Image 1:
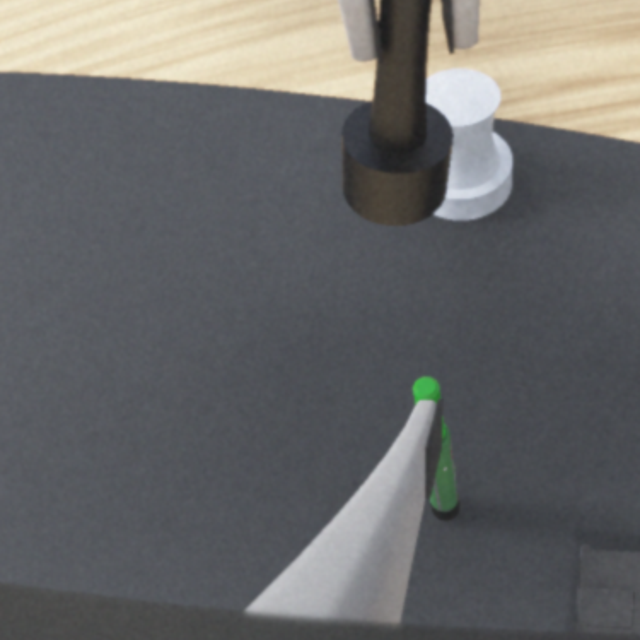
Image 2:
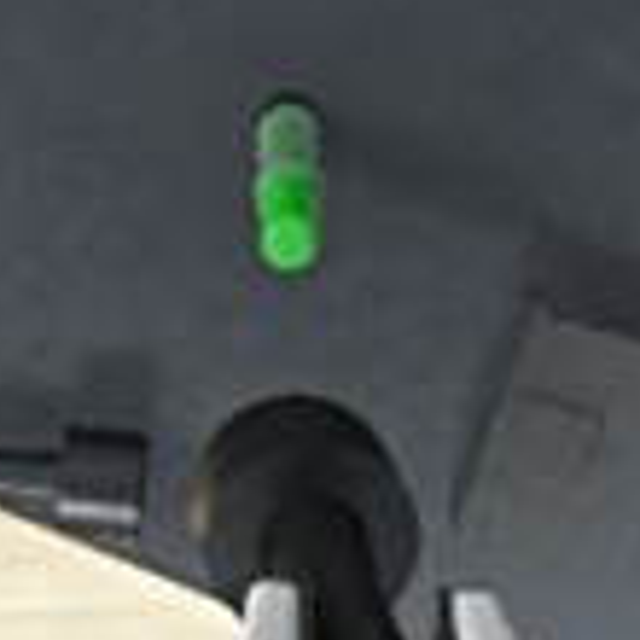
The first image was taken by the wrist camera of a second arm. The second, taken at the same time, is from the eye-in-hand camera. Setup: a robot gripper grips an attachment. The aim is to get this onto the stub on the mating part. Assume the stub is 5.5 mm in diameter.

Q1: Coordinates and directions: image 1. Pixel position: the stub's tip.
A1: (426, 386)
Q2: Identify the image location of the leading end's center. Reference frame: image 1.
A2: (394, 187)
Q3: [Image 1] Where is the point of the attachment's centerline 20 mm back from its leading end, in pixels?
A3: (400, 84)
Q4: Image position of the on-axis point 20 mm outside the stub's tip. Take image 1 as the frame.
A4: (417, 335)
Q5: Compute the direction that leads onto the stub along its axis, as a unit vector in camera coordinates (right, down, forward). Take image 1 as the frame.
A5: [0.00, 0.47, 0.88]
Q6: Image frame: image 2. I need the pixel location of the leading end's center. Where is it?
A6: (291, 490)
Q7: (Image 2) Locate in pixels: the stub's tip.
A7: (290, 244)
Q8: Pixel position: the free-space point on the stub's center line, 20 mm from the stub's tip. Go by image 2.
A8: (291, 293)
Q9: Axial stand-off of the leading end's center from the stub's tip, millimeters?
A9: 66 mm
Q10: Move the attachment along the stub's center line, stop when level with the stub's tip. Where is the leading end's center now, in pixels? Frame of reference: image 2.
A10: (289, 274)
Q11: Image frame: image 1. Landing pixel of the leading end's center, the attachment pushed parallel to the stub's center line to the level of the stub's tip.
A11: (427, 400)
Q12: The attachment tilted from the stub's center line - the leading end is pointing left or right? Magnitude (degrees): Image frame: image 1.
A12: 8° left
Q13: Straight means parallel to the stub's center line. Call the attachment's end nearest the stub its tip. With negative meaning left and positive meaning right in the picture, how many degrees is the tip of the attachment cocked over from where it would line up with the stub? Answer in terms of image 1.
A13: -8°
